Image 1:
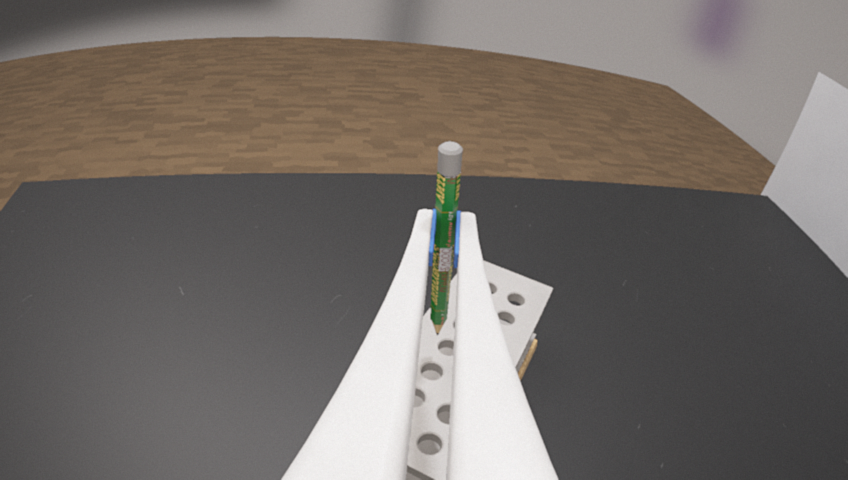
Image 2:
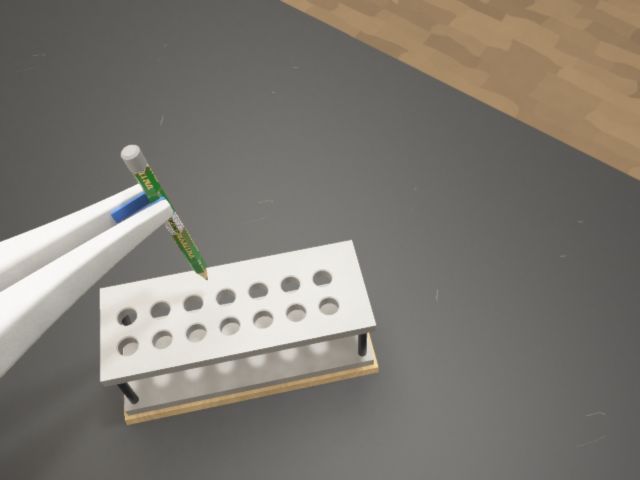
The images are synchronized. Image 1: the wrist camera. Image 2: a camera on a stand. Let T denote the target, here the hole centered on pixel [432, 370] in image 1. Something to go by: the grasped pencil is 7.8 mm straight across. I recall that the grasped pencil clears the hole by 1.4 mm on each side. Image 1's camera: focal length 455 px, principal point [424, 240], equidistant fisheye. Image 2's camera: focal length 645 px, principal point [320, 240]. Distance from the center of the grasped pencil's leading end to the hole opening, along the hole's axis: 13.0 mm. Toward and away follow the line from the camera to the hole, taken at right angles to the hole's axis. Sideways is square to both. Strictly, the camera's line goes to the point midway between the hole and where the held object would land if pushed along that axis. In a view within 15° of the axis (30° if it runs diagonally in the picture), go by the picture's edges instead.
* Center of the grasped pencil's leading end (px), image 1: [437, 335]
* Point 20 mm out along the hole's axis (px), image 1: [436, 343]
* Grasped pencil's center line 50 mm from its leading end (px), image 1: [442, 259]
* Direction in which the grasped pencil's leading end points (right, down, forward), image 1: [-0.02, 0.74, 0.67]
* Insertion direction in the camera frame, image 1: [-0.09, 0.80, 0.59]
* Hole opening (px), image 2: [193, 303]
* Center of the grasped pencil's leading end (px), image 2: [207, 280]
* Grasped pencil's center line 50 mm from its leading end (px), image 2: [174, 224]
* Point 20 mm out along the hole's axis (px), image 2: [184, 283]
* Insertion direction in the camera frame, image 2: [0.05, 0.58, 0.82]
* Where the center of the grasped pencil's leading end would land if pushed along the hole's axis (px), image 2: [212, 292]
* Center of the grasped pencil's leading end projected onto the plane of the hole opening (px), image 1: [434, 352]

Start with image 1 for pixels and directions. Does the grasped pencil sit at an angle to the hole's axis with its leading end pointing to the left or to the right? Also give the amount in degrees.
Right, 3 degrees

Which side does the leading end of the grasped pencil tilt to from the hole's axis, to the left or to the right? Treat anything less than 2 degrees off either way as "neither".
Right

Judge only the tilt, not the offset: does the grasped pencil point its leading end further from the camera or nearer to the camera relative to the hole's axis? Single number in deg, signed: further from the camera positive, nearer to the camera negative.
6

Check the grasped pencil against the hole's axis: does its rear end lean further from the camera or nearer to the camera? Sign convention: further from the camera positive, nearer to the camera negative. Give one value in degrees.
-6

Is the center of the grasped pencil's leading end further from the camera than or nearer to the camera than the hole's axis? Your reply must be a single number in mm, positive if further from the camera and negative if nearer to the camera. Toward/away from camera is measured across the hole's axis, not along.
11.5

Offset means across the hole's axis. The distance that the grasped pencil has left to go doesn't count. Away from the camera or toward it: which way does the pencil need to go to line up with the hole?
toward
